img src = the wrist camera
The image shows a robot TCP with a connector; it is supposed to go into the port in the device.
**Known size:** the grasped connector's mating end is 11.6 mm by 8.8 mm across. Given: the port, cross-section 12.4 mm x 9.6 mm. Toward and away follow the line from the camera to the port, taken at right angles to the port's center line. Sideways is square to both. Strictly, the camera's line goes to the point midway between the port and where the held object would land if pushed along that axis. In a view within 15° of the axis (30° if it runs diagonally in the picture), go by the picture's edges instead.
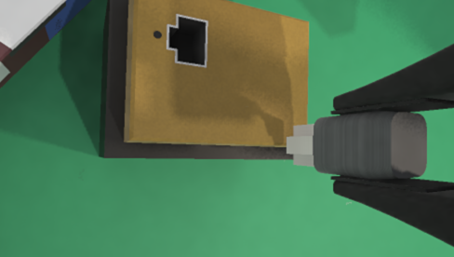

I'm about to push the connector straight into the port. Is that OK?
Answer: Not yet. Shift the connector 38 mm up in the image and 17 mm towards the camera. Then guide it straight in.
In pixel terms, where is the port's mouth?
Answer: (191, 41)
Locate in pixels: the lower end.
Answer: (302, 145)
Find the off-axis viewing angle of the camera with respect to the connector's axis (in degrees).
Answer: 30
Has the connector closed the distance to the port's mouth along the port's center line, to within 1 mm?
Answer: no
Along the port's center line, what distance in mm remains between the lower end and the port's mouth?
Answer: 8 mm
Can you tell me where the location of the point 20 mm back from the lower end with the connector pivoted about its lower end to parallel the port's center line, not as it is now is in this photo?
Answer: (341, 143)
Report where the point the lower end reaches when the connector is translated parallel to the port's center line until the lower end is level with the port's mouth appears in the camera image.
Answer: (289, 145)
